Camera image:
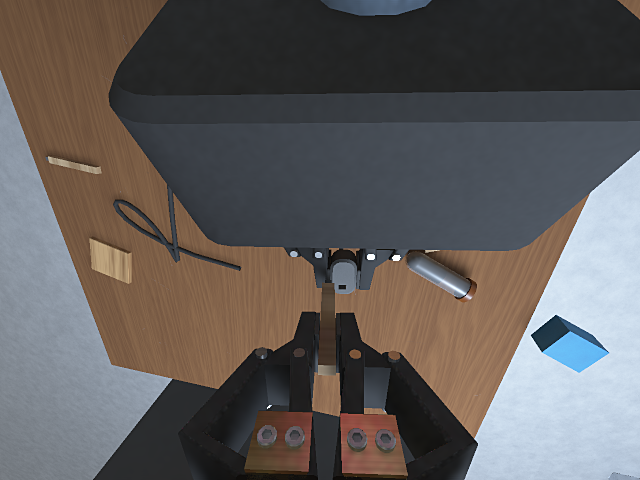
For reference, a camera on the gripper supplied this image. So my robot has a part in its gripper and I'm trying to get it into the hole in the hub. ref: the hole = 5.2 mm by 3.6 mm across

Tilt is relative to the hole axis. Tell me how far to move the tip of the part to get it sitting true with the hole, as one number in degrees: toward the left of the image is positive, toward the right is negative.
-2°
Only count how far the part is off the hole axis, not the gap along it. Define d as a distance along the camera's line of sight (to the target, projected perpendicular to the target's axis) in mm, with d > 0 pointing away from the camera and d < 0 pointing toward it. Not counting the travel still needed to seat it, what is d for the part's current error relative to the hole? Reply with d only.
-4.8
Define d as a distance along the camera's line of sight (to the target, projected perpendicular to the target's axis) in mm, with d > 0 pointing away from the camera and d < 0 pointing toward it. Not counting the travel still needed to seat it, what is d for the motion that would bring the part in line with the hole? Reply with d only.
4.8
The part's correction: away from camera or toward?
Away from the camera.
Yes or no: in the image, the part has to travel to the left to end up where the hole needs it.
No
